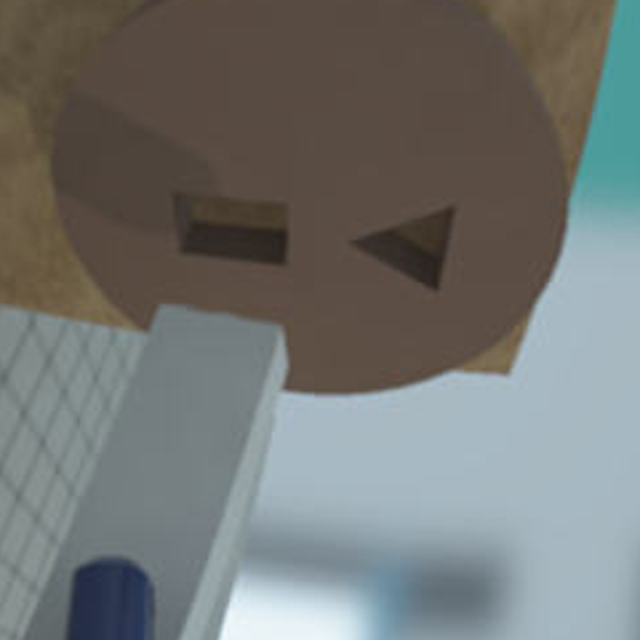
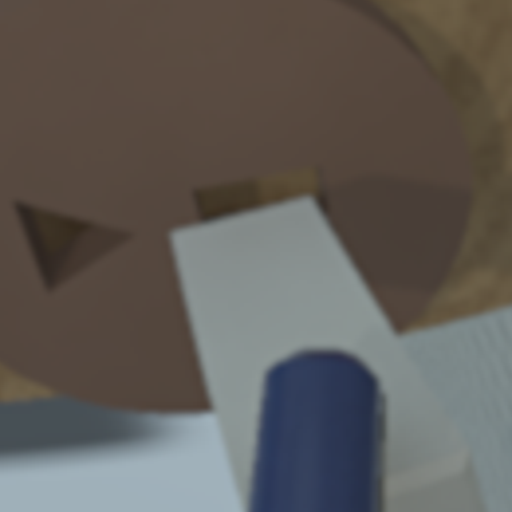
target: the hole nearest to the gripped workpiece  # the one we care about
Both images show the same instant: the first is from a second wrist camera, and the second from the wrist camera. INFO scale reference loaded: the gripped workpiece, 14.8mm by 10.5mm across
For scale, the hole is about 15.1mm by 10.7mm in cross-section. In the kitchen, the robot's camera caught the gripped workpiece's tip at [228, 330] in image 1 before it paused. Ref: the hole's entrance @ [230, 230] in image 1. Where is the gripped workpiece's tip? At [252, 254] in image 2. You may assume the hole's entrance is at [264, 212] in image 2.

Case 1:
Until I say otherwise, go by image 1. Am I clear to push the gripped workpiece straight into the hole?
Not yet. Swing the gripped workpiece's tail end 15 degrees to the near side, pivoting on its tip. Turn it 2 degrees clockwise, as seen from its tail end. Shift the gripped workpiece 4 mm left and 4 mm to the near side. Then slide it straight in.
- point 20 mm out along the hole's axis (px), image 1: [190, 343]
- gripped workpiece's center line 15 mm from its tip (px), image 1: [189, 441]
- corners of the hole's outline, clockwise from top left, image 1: [172, 191], [288, 203], [287, 266], [179, 253]
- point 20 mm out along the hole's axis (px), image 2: [293, 328]
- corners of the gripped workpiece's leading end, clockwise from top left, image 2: [181, 234], [301, 203], [320, 271], [203, 302]
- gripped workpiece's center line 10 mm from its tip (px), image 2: [269, 297]
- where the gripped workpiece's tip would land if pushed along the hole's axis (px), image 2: [237, 183]
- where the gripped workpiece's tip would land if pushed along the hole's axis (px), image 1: [249, 261]

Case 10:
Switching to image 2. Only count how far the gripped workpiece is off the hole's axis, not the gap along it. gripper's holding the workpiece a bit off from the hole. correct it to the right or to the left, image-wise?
to the right

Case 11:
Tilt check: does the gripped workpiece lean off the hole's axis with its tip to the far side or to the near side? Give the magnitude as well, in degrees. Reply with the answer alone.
14 degrees to the far side

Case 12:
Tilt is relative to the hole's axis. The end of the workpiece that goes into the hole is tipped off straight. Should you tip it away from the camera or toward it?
toward
